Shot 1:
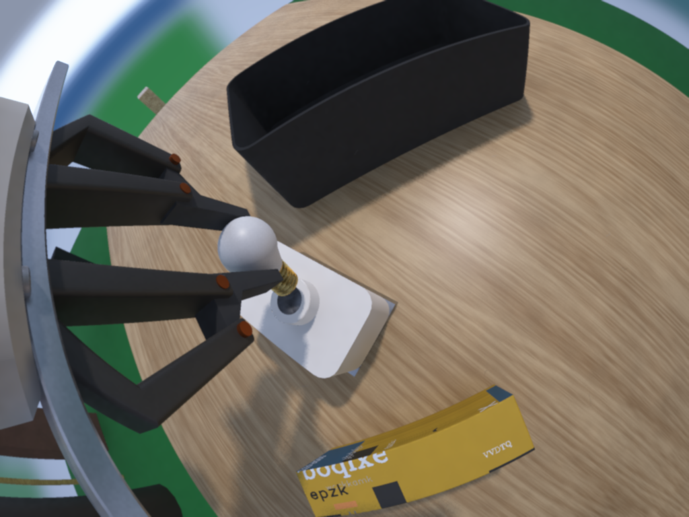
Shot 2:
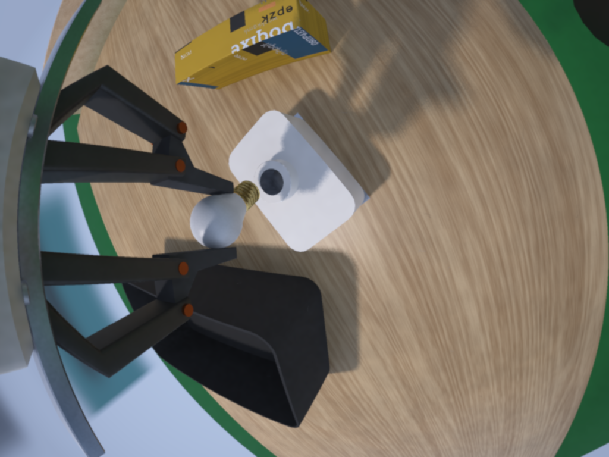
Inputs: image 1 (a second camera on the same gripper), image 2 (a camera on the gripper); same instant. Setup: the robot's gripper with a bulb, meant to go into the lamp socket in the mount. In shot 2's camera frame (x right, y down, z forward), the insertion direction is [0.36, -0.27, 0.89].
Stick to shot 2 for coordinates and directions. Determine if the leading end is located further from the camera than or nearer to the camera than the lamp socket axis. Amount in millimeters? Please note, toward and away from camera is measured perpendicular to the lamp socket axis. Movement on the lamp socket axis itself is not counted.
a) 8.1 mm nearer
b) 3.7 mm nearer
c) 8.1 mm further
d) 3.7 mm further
c

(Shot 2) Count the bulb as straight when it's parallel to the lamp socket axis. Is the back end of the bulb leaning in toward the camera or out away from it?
away

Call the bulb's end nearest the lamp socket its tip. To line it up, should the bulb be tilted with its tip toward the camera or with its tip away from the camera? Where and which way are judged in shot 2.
Tilt it 7° with its tip away from the camera.

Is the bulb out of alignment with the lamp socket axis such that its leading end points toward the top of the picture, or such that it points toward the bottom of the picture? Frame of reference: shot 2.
Up

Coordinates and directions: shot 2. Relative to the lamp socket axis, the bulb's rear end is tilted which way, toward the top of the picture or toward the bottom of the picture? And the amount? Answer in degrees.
Down, 19 deg

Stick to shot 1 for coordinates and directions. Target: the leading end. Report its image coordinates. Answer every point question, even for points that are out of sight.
(286, 284)

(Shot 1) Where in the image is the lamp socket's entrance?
(289, 300)

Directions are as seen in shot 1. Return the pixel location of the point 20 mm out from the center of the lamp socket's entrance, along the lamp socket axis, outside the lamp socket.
(265, 294)

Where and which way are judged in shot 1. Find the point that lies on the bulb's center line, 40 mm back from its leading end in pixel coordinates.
(231, 231)

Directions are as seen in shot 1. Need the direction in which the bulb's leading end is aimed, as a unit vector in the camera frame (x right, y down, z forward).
[0.41, 0.58, 0.71]

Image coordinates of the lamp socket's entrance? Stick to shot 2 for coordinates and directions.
(271, 182)

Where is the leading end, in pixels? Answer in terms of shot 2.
(250, 191)

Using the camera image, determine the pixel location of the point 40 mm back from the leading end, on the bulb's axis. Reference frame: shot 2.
(202, 234)

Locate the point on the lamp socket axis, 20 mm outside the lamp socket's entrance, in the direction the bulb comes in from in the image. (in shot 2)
(252, 186)

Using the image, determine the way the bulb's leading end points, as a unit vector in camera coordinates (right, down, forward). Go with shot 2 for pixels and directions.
[0.38, -0.58, 0.72]

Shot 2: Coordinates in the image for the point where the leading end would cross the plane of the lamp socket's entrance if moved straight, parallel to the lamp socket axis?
(260, 188)

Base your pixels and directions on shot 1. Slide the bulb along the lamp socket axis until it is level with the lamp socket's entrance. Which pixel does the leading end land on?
(299, 288)

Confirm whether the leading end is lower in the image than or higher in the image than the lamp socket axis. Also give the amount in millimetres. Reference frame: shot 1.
Higher, 7.3 mm

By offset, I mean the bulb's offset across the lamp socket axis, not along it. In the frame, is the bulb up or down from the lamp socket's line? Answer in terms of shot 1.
It's up from the line in the frame.
